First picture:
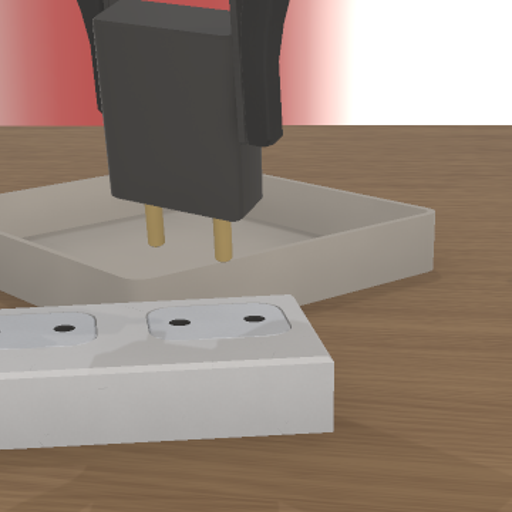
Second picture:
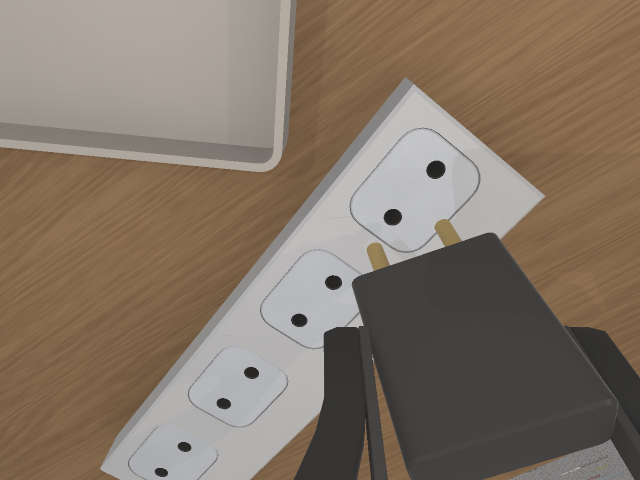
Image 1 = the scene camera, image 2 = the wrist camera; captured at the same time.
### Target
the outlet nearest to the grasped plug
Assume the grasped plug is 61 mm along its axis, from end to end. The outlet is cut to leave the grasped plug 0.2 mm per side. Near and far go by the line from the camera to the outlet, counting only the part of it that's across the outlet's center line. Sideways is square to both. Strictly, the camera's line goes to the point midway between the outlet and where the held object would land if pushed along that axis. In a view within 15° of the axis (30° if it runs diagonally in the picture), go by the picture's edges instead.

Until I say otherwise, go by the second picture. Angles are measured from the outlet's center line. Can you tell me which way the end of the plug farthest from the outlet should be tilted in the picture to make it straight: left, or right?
Left
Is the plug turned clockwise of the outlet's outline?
Yes.
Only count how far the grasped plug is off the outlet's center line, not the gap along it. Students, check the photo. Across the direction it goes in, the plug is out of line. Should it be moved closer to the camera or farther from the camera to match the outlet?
Closer
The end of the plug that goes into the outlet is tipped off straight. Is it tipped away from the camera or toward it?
toward
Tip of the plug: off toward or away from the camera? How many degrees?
Toward, 16.0°
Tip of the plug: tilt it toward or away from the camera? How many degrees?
Away, 16.0°
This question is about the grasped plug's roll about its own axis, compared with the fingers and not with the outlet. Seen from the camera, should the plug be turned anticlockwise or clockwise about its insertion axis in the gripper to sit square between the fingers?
Clockwise
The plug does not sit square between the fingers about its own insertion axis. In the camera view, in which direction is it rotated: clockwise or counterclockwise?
Counterclockwise
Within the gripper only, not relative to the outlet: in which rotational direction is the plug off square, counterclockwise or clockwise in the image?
Counterclockwise
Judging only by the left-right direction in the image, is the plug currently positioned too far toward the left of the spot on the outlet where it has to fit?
Yes
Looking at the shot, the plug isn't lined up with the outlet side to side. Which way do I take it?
Right
